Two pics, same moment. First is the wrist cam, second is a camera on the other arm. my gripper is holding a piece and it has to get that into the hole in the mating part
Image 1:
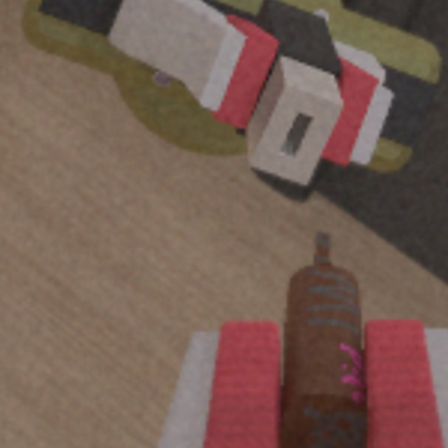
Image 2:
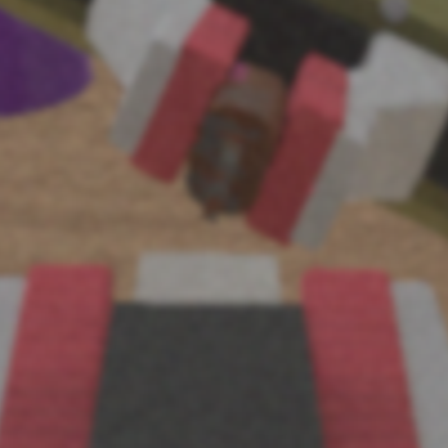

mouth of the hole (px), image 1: (296, 135)
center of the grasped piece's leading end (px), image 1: (320, 254)
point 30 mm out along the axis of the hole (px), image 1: (314, 225)
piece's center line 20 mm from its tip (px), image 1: (322, 344)
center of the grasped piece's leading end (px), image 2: (217, 191)
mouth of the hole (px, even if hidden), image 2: (207, 356)
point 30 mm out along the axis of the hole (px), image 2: (208, 236)
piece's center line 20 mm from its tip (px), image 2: (235, 145)
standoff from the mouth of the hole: 40.5 mm
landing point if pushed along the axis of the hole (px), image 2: (219, 339)
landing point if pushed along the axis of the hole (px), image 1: (294, 126)
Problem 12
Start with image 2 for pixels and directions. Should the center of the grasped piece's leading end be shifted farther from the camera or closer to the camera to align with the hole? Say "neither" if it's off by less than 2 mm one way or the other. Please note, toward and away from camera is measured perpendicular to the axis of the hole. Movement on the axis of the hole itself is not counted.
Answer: neither
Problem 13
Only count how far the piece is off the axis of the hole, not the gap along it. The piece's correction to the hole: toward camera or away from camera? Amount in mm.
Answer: Away from camera, 1.4 mm.
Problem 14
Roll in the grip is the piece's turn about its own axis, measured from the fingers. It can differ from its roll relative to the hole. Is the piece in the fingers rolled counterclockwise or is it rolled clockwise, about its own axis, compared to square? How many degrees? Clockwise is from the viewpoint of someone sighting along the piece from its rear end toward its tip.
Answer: 6° clockwise
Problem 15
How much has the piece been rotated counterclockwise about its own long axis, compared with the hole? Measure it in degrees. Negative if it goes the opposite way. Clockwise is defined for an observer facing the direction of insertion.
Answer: 19
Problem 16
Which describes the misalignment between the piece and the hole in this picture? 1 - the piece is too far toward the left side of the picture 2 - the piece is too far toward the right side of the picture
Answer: 2
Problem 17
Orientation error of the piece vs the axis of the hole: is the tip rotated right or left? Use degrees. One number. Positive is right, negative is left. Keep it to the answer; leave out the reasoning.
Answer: -6
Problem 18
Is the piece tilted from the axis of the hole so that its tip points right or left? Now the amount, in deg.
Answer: 6° left
